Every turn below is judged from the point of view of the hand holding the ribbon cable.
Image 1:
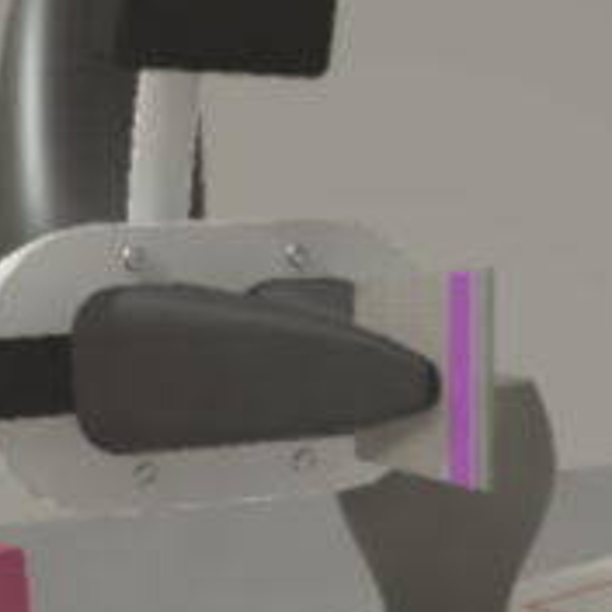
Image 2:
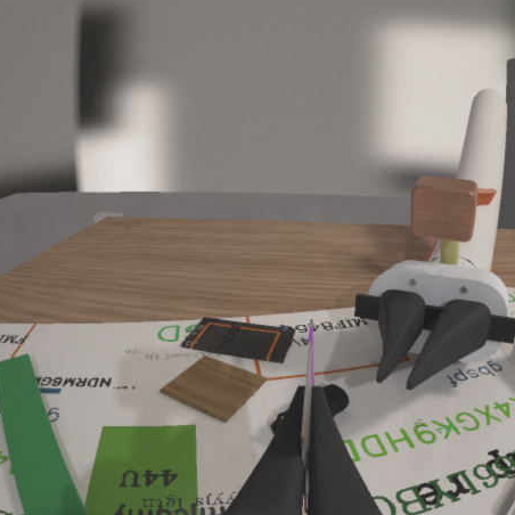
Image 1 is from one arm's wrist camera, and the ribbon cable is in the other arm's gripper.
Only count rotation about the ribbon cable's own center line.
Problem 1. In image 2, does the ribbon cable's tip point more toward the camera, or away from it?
away
